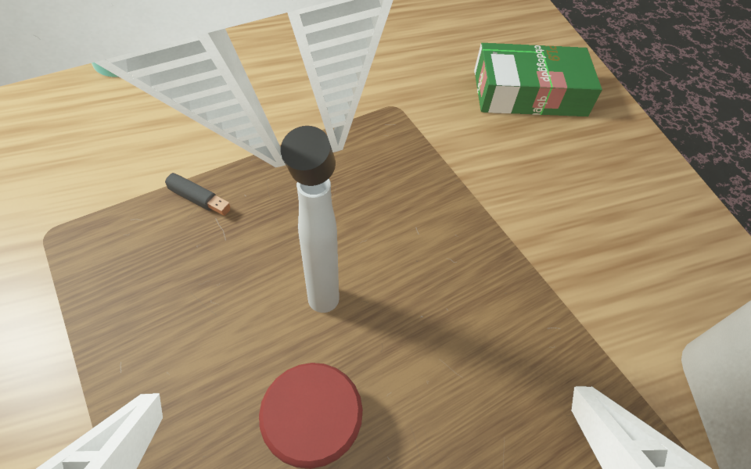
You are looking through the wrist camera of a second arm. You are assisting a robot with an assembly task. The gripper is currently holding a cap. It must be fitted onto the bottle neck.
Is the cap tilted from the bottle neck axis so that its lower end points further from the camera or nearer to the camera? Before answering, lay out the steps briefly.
If it were straight, the cap would be seen about 42° from end-on
It's seen about 29° from end-on
Its tail end leans 42 - 29 = 13° nearer to the camera, so its lower end points further from the camera
Answer: Further

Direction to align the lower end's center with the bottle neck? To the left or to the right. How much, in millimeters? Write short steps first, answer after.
Lower end at [312, 164], bottle neck at [313, 183]
Gap along the axis ≈ 12.1 mm
Pushed straight on, it lands at [314, 183]
Its miss has a component of 0.3 px to the right
Scale that way ≈ 2.31 px/mm
Offset = 0.3 / 2.31 = 0.1 mm
Answer: Left, 0.1 mm

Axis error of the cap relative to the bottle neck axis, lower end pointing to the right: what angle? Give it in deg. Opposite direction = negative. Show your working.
Lower end at [312, 164]
10 mm back along its center line: [307, 153]
If it were straight, that would be at [311, 148]
The difference has a component of 3.7 px to the left
At about 2.53 px/mm, that's 3.7 / 2.53 = 1.5 mm
Its tail end leans asin(1.5 / 10) = 9° that way, so its lower end points to the right
Answer: 9
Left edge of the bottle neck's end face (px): [296, 185]
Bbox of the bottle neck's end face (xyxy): [296, 171, 330, 197]
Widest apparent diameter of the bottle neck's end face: 34 px
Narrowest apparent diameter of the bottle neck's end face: 26 px
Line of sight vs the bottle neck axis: 40°
